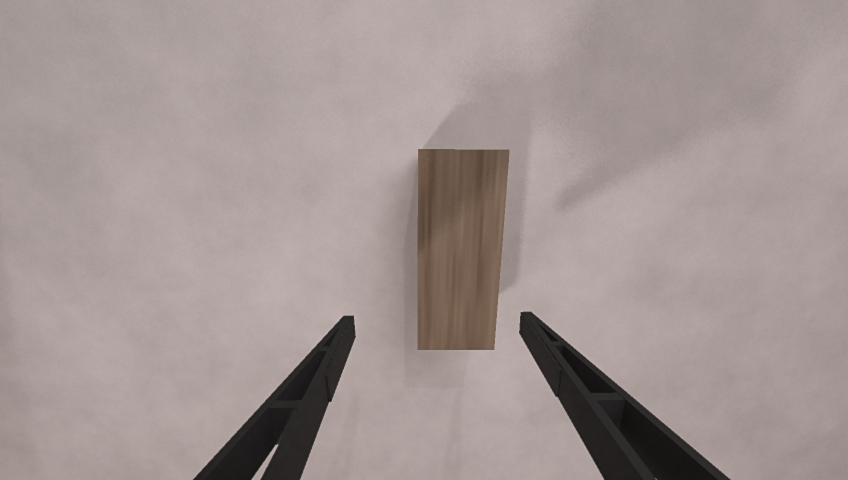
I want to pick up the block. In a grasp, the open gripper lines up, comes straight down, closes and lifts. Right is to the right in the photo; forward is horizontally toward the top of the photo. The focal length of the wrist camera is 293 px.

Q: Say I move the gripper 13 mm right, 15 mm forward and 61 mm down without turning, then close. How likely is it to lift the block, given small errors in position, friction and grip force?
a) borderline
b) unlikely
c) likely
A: c

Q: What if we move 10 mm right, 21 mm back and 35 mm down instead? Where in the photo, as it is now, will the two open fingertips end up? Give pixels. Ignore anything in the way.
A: [387, 326] and [513, 323]

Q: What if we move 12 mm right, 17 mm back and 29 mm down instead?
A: [390, 324] and [521, 321]

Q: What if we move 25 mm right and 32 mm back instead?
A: [413, 387] and [568, 384]

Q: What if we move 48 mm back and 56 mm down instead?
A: [378, 345] and [485, 343]
